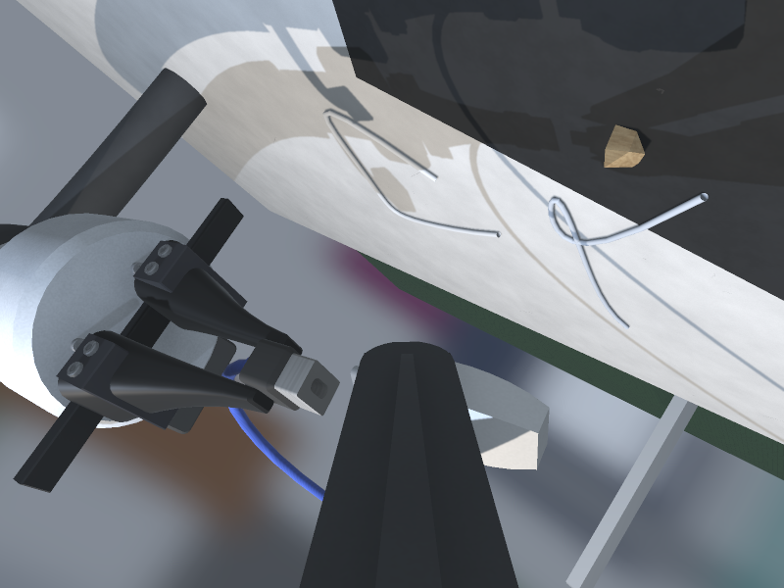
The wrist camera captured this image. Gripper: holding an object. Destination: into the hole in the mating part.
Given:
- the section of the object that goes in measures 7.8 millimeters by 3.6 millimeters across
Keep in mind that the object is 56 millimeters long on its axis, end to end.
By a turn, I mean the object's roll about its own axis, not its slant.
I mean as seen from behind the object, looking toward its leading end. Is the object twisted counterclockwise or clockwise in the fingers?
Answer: Counterclockwise
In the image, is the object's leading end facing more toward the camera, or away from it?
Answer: Away
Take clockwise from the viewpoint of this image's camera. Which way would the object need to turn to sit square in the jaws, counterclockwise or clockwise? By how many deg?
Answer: Clockwise, 15°
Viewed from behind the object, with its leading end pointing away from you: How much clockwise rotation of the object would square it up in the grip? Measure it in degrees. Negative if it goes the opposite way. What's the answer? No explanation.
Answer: 15
